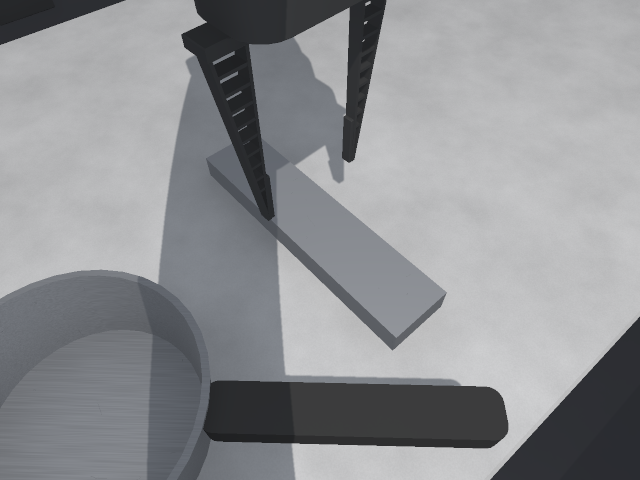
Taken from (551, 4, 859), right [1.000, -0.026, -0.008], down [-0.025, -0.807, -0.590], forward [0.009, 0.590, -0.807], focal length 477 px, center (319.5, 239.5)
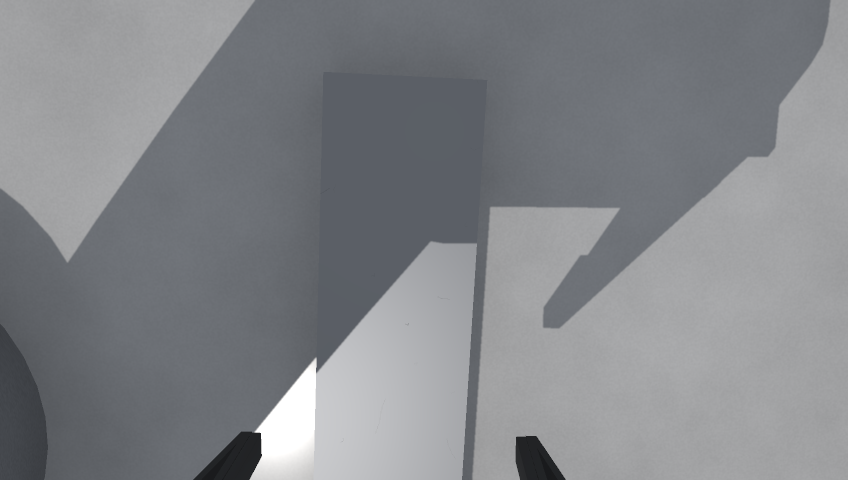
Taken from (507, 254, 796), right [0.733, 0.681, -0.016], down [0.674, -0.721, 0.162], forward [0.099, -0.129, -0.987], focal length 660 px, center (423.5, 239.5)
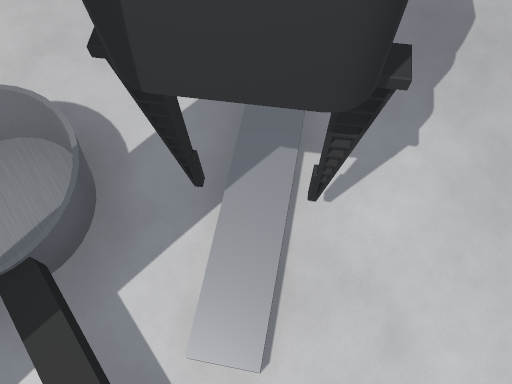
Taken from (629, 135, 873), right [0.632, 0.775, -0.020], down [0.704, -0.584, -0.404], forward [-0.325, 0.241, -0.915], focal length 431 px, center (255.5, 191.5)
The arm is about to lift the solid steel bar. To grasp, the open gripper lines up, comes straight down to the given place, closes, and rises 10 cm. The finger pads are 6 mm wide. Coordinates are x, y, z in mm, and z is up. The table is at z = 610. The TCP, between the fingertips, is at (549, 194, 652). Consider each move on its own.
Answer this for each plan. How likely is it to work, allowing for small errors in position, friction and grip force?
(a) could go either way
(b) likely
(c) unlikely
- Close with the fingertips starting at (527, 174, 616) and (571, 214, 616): b
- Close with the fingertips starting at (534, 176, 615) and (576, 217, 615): a
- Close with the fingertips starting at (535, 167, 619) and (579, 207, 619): b
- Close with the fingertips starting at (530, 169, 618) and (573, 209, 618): b
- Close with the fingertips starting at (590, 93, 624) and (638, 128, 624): c
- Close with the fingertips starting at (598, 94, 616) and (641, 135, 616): c
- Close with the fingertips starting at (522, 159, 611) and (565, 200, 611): c
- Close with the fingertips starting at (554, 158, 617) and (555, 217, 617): c
